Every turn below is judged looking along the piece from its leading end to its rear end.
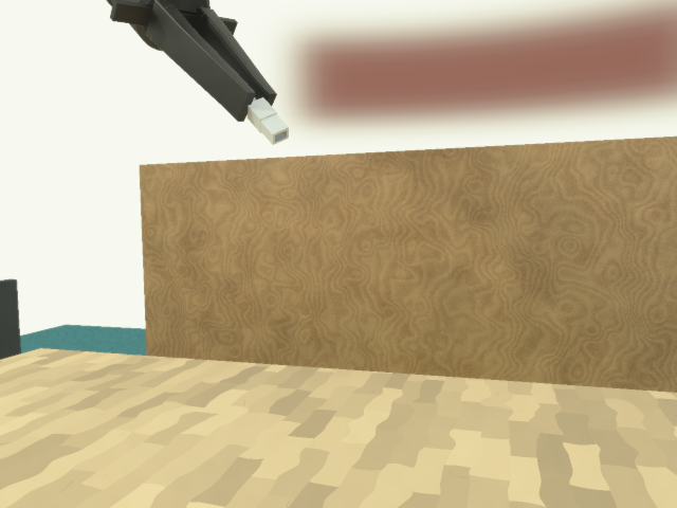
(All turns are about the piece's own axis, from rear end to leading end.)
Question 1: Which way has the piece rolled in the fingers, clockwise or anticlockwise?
anticlockwise
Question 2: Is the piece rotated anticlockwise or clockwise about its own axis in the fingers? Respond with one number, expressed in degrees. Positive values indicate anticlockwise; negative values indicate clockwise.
26
